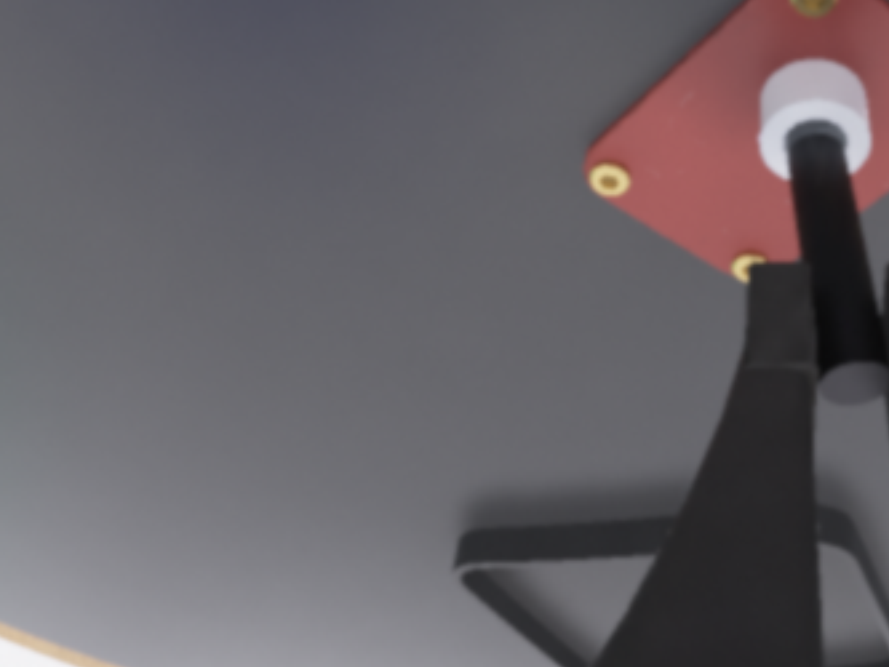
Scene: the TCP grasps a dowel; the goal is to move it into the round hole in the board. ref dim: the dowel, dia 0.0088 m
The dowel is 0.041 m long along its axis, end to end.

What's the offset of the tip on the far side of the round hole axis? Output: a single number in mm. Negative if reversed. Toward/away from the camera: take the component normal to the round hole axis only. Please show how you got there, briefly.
Tip at [816, 156], round hole at [815, 143]
Gap along the axis ≈ 0.5 mm
Pushed straight in, it lands at [815, 153]
Its miss has a component of 10.1 px further from the camera
Scale that way ≈ 5.16 px/mm
Offset = 10.1 / 5.16 = 2.0 mm
=> +2.0

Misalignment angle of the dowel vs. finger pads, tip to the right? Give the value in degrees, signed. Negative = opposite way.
-5

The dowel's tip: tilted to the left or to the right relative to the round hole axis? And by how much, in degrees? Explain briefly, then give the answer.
Tip at [816, 156]
30 mm back along its center line: [844, 314]
If it were straight, that would be at [824, 314]
The difference has a component of 19.8 px to the right
At about 8.06 px/mm, that's 19.8 / 8.06 = 2.5 mm
Its rear end leans asin(2.5 / 30) = 5° that way, so its tip points to the left
=> 5° left
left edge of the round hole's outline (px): [784, 145]
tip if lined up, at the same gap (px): [815, 146]
